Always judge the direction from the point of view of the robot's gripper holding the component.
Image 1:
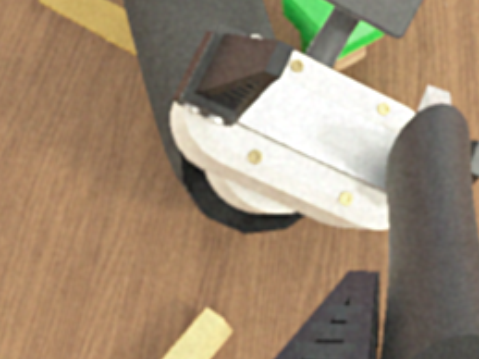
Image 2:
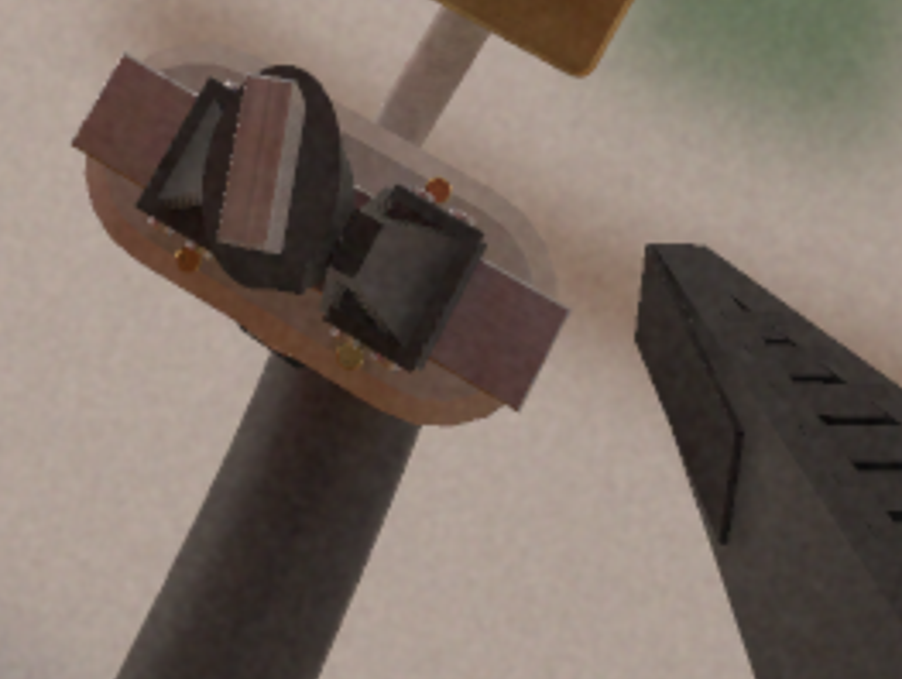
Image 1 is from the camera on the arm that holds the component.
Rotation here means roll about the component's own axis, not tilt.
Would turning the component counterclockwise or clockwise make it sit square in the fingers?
Counterclockwise
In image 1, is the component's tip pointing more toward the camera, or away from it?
Away
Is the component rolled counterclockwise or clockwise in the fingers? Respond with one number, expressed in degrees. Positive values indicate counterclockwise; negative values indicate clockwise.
-20
